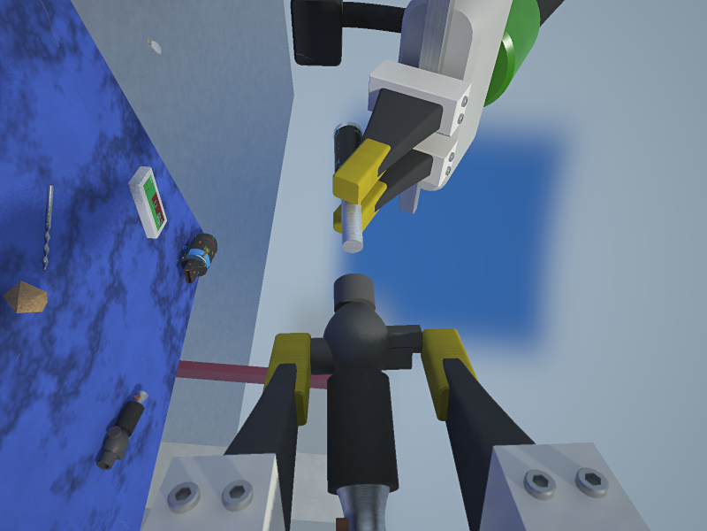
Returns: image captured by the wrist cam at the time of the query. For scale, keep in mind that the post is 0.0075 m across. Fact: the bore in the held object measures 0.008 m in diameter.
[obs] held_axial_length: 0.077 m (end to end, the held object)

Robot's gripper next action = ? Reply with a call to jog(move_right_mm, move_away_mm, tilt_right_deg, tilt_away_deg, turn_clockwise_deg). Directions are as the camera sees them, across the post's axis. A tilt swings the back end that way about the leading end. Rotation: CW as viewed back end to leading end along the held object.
jog(0.2, -0.1, 0, 0, 0)

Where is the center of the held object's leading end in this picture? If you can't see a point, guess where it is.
x=353, y=284

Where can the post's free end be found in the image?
x=352, y=246

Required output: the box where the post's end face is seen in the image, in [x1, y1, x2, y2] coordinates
[342, 239, 363, 253]

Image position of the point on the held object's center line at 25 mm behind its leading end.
x=356, y=353

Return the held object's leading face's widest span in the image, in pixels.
40

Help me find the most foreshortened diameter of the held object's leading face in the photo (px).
23

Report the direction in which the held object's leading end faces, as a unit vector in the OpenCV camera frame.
[-0.04, -0.80, 0.60]

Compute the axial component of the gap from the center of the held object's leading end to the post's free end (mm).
16.3

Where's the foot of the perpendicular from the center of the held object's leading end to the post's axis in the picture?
x=354, y=284

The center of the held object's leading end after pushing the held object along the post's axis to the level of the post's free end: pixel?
x=352, y=246
